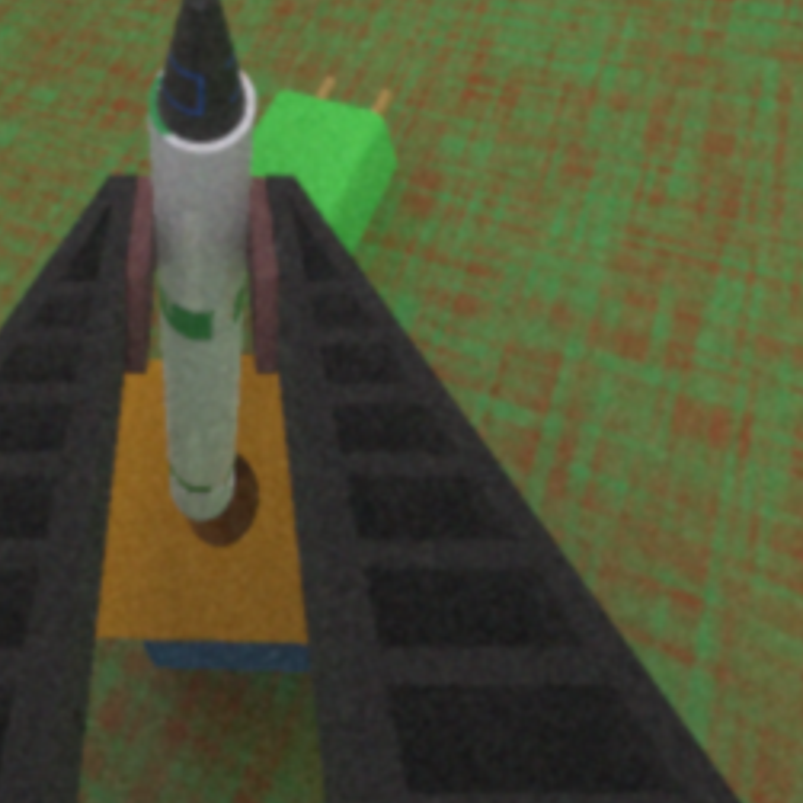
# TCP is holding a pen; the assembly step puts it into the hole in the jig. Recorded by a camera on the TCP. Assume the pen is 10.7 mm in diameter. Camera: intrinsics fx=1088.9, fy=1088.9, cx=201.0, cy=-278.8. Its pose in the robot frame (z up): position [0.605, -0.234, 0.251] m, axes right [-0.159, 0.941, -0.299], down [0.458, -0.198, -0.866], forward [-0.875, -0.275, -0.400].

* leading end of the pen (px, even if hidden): (201, 483)
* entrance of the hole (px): (220, 496)
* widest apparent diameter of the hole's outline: 99 px
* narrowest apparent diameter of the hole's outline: 76 px
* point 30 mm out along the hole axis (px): (160, 474)
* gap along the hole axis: 16.1 mm
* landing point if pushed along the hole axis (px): (231, 495)
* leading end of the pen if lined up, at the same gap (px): (190, 485)

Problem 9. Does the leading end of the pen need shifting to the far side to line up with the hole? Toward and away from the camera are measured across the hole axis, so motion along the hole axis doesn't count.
yes

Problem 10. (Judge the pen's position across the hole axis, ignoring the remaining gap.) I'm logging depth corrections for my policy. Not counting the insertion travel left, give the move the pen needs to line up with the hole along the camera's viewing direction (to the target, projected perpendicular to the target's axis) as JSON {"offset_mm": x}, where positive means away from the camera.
{"offset_mm": 1.9}

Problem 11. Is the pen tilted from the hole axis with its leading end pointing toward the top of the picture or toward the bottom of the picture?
down

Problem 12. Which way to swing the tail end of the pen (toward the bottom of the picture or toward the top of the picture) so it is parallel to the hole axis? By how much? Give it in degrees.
down, 14°

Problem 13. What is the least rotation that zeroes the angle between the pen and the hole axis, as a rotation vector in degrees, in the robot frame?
[17, 10, -7]

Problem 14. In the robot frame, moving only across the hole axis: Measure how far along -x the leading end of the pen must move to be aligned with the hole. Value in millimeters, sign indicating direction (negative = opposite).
-0.2

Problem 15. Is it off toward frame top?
Yes

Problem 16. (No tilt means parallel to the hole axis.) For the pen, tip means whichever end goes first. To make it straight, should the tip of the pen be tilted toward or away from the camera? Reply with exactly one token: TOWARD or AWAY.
TOWARD

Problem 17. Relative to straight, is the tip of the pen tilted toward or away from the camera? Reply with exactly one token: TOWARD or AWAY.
AWAY

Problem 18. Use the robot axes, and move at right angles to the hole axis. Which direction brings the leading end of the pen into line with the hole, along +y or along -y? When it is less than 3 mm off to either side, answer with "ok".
ok

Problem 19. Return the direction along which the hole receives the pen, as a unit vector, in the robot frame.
[-0.39, 0.00, -0.92]
